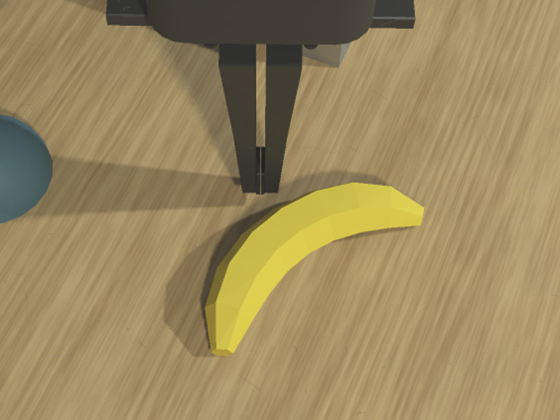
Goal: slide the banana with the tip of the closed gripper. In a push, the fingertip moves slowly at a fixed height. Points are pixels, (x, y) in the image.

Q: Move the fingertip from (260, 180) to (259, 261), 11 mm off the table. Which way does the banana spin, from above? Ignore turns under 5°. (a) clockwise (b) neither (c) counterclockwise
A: c

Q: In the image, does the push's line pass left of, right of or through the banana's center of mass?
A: Left of it
